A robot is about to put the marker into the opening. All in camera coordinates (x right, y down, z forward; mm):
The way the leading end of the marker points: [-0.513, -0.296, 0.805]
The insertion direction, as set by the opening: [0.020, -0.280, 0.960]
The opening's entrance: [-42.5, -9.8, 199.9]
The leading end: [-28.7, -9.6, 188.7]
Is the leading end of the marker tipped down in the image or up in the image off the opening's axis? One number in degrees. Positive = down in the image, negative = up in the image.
-3
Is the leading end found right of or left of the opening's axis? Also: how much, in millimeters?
14 mm right
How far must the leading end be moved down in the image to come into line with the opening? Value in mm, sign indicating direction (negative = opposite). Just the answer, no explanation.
3
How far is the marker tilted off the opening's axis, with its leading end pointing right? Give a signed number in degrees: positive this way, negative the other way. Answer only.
-32
